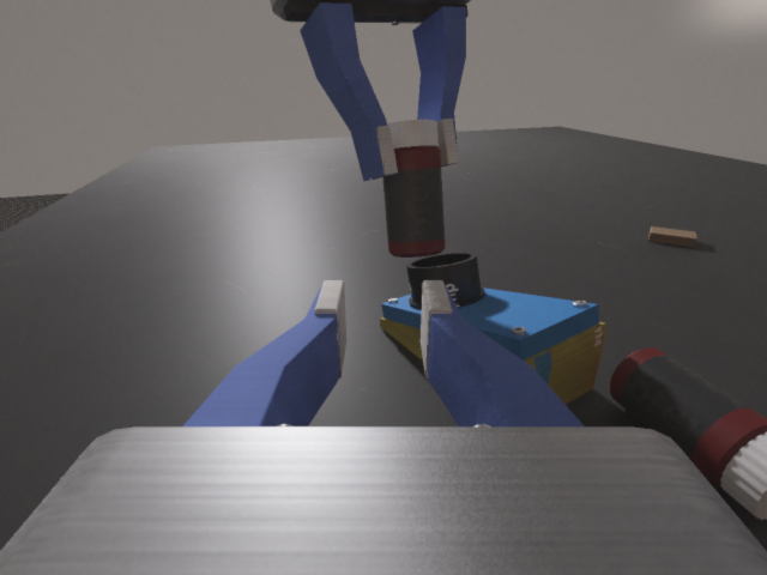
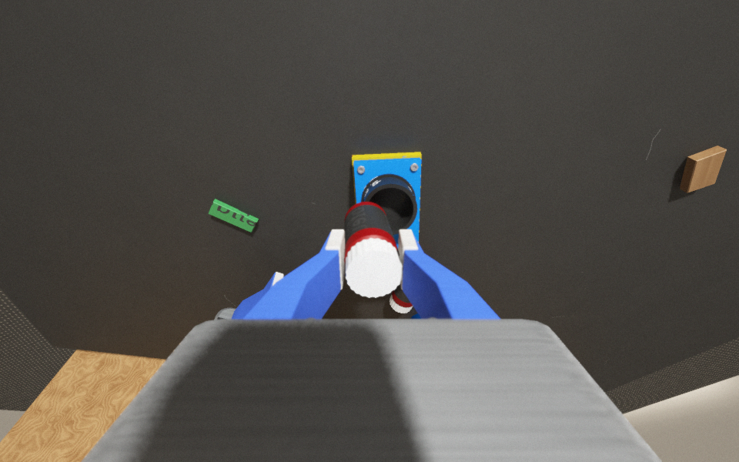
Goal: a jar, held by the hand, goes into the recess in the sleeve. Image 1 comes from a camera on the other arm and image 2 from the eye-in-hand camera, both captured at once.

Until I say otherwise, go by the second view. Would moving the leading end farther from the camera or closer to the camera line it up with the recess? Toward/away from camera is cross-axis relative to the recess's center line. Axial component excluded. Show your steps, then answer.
The second view: leading end at (365, 220), recess at (390, 210)
The first view: leading end at (417, 253), recess at (441, 259)
Let g be the gap along the axis, d the offset away from the second view's camera, and s the offset to the right in the second view
s ≈ -18.5 mm
In the second view it looks 3.4 mm out along the axis: 0.35 g + 0.93 d + 0.12 s = 3.4
In the first view it looks 5.5 mm out along the axis: 0.98 g - 0.14 d + 0.11 s = 5.5
Solving: g = 8.1 mm, d = 3.0 mm
Final answer: closer

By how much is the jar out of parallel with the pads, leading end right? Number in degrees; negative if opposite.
-5

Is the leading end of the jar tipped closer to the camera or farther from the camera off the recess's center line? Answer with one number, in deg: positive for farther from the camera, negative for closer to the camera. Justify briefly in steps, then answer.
Leading end at (365, 220)
50 mm back along its center line: (371, 257)
If it were straight, that would be at (364, 255)
The difference has a component of 3.5 px farther from the camera
At about 1.57 px/mm, that's 3.5 / 1.57 = 2.2 mm
Its tail end leans asin(2.2 / 50) = 3° that way, so its leading end points closer to the camera
Final answer: -3

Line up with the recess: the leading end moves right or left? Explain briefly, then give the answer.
Leading end at (365, 220), recess at (390, 210)
Gap along the axis ≈ 8.1 mm
Pushed straight in, it lands at (365, 216)
Its miss has a component of 24.9 px left
Scale that way ≈ 1.34 px/mm
Offset = 24.9 / 1.34 = 18.6 mm
Final answer: right

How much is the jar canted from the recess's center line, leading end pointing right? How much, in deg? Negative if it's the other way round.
-4
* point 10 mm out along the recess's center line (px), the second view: (391, 215)
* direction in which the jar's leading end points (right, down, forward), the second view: [-0.09, -0.46, 0.89]
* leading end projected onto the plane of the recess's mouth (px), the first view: (419, 267)
